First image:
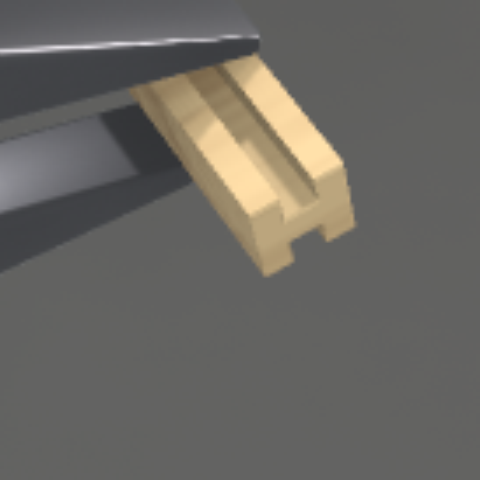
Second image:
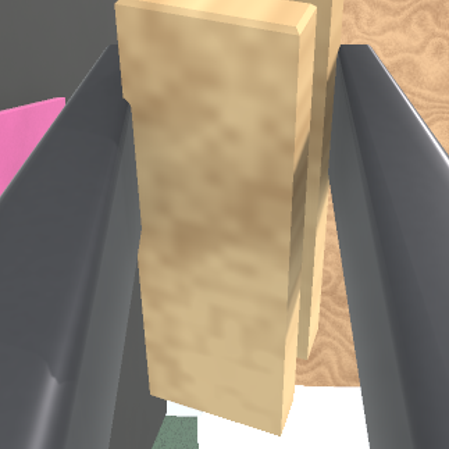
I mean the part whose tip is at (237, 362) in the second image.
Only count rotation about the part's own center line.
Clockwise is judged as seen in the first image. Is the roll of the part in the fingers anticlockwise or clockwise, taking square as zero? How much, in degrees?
anticlockwise, 20°

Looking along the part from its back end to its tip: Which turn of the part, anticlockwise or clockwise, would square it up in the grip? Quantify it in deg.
anticlockwise, 20°
